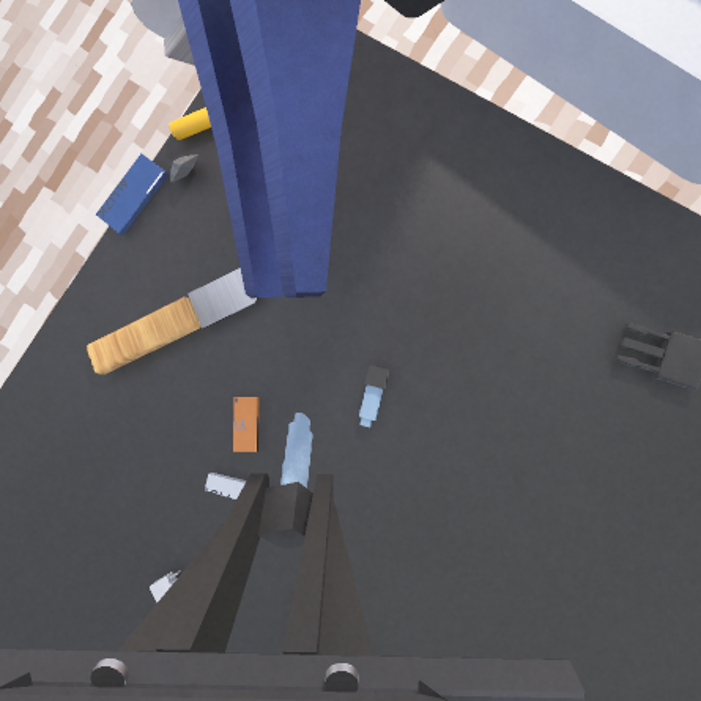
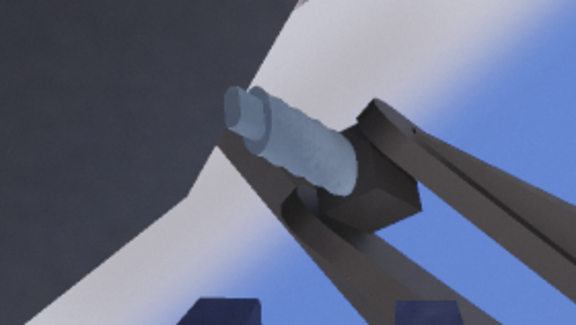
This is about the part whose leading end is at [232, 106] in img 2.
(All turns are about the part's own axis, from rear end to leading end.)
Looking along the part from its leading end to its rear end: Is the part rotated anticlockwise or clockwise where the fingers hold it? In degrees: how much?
clockwise, 26.7 deg
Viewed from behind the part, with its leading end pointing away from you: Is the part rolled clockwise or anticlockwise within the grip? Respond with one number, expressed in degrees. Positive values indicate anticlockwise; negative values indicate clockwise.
26.7
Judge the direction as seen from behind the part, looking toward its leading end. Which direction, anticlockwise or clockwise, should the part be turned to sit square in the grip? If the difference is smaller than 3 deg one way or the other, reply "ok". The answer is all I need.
clockwise
